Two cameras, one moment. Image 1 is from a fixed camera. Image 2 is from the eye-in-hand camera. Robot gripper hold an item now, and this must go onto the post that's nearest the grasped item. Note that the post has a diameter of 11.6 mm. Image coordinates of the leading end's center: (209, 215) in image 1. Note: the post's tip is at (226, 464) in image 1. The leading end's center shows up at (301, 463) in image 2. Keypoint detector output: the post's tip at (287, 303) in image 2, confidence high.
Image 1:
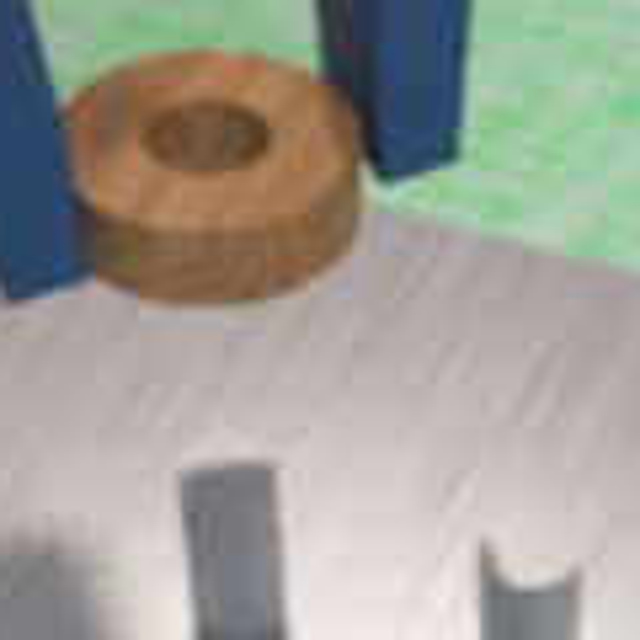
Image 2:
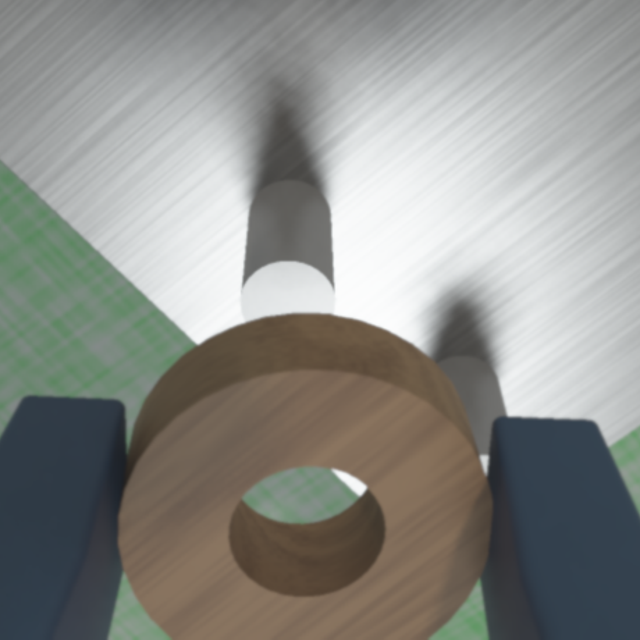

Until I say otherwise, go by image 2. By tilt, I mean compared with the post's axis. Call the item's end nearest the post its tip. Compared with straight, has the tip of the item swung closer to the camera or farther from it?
farther

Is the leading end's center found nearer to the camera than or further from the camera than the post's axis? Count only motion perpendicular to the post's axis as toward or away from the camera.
nearer

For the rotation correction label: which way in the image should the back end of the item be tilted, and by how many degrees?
Left, 3°

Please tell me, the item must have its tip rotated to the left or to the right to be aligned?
To the right.
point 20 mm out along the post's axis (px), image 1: (213, 331)
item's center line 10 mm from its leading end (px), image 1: (206, 137)
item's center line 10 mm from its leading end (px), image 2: (307, 533)
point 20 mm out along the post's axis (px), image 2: (285, 401)
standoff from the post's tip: 34 mm
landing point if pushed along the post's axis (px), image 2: (302, 285)
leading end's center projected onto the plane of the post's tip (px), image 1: (231, 446)

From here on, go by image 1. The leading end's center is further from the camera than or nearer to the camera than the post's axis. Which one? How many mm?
further, 3 mm

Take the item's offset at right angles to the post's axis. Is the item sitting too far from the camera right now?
Yes

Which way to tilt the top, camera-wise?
Toward the camera.

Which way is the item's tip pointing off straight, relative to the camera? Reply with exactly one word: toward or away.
toward
